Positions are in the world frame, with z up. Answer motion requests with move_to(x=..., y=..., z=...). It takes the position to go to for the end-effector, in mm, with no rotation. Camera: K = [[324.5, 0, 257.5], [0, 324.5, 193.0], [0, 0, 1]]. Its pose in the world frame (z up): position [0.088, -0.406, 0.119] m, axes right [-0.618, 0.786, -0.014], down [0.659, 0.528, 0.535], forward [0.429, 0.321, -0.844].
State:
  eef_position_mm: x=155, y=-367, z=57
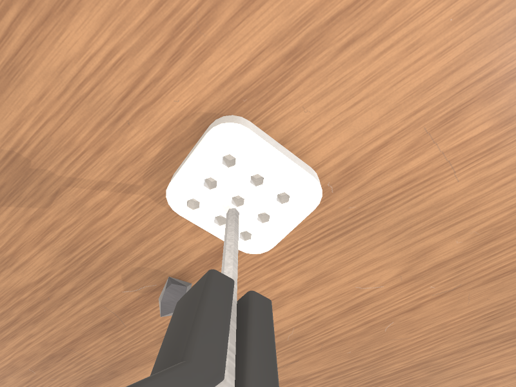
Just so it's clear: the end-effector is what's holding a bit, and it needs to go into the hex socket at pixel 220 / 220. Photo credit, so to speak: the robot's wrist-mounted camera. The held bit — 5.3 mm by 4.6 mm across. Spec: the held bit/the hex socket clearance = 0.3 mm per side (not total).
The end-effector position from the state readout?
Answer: x=155, y=-367, z=57
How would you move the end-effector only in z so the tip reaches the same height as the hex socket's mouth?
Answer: move_to(x=155, y=-367, z=55)
